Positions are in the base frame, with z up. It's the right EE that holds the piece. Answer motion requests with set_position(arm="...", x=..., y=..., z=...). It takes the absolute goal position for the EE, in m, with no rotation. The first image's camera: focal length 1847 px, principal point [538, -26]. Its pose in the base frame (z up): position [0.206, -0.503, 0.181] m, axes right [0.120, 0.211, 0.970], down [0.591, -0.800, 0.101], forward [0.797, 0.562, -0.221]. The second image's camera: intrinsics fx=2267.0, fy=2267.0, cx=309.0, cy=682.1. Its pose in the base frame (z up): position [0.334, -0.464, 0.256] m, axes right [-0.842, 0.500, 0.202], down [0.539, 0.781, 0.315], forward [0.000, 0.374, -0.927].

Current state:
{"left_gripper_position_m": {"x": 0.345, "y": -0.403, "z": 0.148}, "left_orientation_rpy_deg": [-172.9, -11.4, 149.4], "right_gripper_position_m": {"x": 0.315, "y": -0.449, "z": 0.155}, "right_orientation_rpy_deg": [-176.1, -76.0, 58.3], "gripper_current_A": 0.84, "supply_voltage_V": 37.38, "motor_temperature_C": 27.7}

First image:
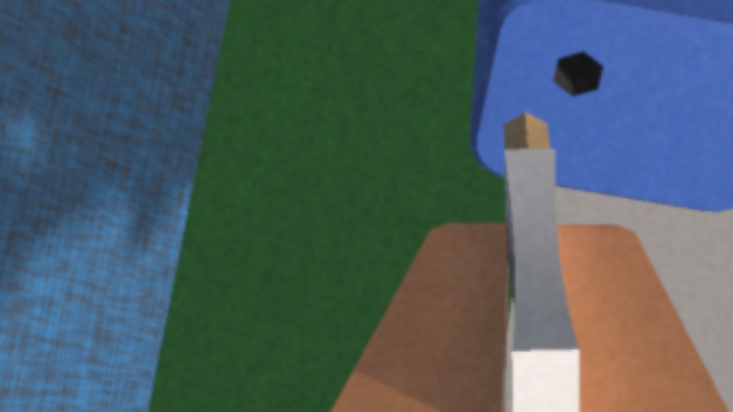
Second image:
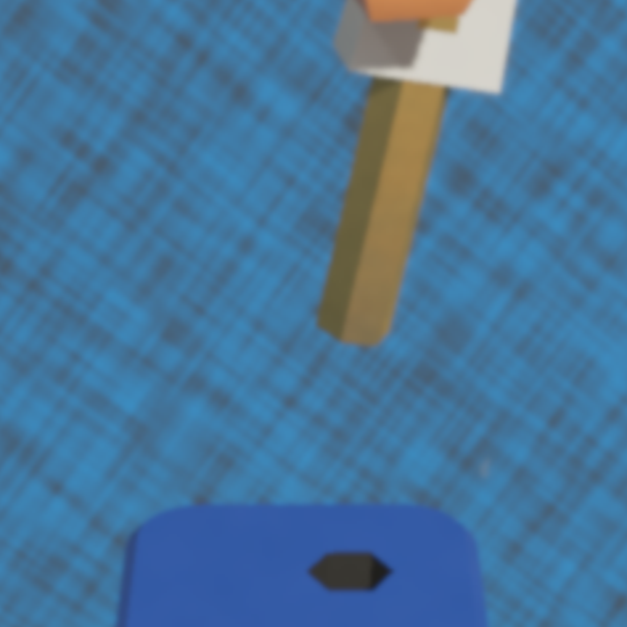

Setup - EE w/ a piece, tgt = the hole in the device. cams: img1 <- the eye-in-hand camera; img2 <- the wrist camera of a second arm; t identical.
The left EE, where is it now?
{"x": 0.345, "y": -0.403, "z": 0.148}

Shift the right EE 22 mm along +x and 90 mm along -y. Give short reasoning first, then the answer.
Now at {"x": 0.315, "y": -0.449, "z": 0.155}
Move by {"x": 0.022, "y": -0.090, "z": 0.000}
x: 0.315 + 0.022 = 0.337
y: -0.449 - 0.090 = -0.539
z: 0.155 + 0.000 = 0.155
Final answer: set_position(arm="right", x=0.337, y=-0.539, z=0.155)

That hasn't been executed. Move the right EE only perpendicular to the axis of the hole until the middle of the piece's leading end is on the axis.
set_position(arm="right", x=0.316, y=-0.449, z=0.159)
